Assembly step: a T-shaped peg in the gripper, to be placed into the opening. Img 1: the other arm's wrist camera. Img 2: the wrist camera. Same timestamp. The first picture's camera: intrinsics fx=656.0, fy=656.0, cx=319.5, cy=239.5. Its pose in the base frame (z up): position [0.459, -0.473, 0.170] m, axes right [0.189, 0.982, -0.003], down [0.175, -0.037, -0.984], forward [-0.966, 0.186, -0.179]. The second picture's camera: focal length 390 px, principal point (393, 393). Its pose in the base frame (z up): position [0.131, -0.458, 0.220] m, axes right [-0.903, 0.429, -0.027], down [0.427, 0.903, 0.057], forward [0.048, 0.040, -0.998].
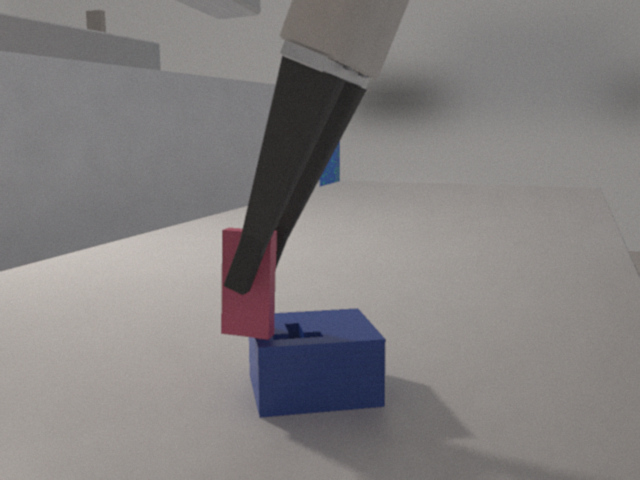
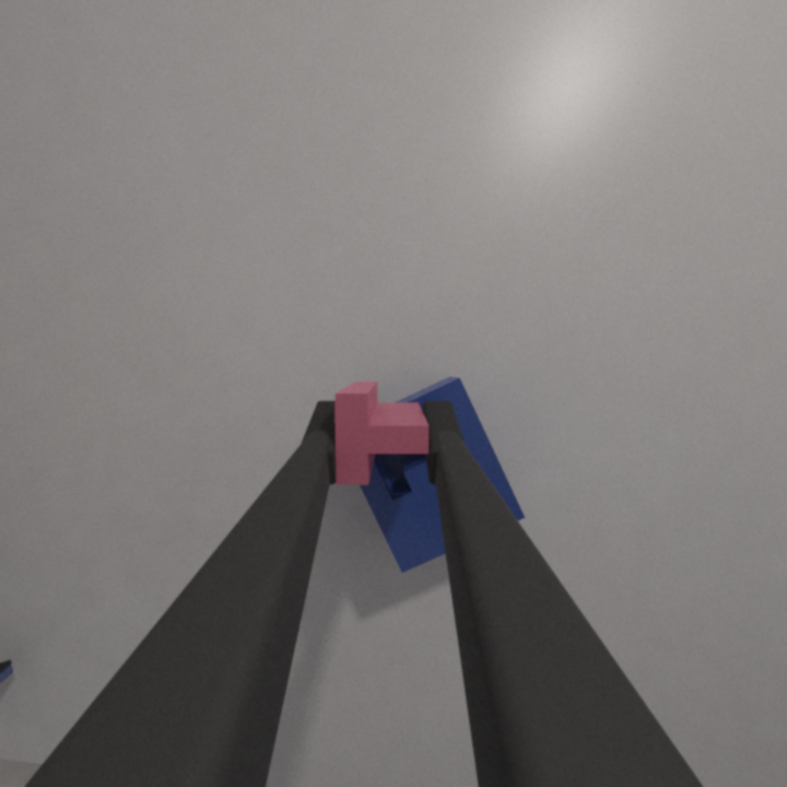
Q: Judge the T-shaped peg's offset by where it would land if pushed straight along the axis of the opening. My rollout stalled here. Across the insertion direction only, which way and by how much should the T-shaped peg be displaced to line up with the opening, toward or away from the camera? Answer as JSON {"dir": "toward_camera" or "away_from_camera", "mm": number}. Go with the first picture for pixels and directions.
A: {"dir": "away_from_camera", "mm": 1}
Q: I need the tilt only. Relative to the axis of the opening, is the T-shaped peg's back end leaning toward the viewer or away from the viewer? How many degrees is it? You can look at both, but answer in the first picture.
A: 0°
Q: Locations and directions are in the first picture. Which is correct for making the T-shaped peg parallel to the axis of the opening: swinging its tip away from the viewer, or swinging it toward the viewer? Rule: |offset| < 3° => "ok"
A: ok
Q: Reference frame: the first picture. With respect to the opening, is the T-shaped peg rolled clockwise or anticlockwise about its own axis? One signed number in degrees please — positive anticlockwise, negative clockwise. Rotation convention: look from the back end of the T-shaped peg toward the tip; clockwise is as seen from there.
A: -25
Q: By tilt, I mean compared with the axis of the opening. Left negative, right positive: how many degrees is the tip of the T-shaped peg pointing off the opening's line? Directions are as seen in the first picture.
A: -2°
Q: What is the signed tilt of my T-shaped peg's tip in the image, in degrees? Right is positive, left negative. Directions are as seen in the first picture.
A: -2°
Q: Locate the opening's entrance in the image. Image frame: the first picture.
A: (295, 330)
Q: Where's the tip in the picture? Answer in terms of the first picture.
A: (253, 329)
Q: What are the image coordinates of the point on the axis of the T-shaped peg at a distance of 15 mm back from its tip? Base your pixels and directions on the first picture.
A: (253, 300)
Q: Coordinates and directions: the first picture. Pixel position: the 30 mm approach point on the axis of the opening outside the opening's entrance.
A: (294, 272)
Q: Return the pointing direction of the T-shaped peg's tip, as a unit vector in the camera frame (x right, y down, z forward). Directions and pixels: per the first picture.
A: [-0.04, 0.98, 0.17]
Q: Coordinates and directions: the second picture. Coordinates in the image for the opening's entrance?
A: (407, 460)
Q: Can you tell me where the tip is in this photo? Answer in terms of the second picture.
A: (387, 412)
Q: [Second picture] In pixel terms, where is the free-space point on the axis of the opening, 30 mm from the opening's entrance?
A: (408, 481)
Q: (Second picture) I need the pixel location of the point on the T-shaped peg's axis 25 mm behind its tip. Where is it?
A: (385, 422)
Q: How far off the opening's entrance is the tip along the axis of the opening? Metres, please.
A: 0.002 m
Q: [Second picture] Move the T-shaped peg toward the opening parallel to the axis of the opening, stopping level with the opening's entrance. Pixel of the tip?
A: (387, 411)
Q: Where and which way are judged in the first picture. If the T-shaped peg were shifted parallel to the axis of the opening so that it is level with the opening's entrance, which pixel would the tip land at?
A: (253, 332)
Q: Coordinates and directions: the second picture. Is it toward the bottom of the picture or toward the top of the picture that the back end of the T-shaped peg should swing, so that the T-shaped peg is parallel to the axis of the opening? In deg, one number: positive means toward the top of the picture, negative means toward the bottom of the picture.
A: 2
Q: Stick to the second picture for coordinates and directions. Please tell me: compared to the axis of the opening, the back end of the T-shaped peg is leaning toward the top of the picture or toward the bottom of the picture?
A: Down
